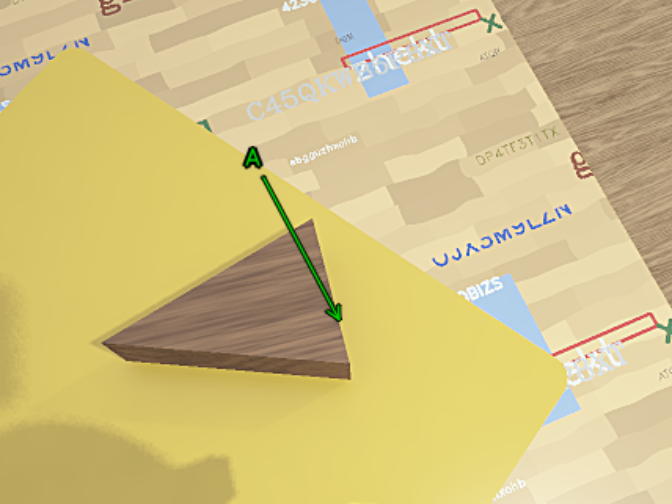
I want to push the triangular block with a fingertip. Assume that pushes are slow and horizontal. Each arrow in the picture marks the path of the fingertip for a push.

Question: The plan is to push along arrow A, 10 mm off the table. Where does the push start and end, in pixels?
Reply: From [263, 177] to [338, 319]

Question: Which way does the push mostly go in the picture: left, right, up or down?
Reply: down

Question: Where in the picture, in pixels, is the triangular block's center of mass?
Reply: [260, 317]

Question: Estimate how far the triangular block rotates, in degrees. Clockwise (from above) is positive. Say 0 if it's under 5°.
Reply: 61
